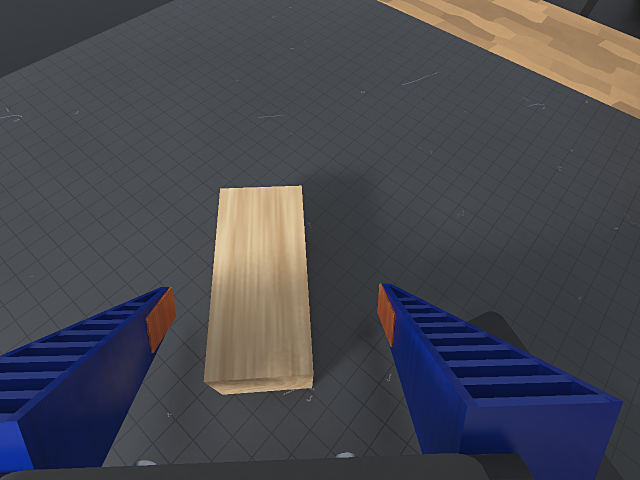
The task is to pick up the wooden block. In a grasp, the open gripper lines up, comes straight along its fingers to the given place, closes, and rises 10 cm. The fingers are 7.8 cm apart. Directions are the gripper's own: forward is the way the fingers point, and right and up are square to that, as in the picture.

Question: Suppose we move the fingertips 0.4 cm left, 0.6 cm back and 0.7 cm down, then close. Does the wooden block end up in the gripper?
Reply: Yes.
